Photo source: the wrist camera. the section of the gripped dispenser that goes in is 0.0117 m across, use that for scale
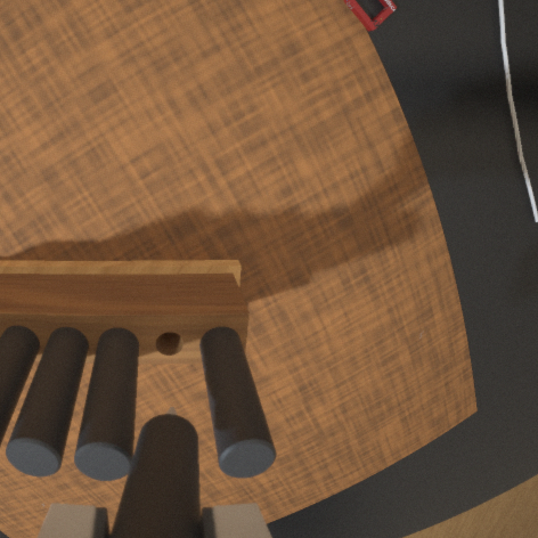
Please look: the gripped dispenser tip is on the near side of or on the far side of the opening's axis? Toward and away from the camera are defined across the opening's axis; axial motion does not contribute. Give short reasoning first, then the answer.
Leading end at (172,409), opening at (169,344)
Gap along the axis ≈ 42.7 mm
Pushed straight in, it lands at (169,349)
Its miss has a component of 5.8 px to the far side
Scale that way ≈ 1.8 px/mm
Offset = 5.8 / 1.8 = 3.2 mm
Answer: Far side
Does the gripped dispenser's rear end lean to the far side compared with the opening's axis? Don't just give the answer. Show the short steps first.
Leading end at (172,409)
50 mm back along its center line: (164,472)
If it were straight, that would be at (177,514)
The difference has a component of 34.7 px to the near side
At about 2.04 px/mm, that's 34.7 / 2.04 = 17.0 mm
Its rear end leans asin(17.0 / 50) = 20° that way, so its leading end points to the far side
Answer: No
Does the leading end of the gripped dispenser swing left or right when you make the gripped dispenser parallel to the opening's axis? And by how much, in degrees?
Left, 3°
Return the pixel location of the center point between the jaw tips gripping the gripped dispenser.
(154,530)
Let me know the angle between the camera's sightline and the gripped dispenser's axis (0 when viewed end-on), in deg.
21°
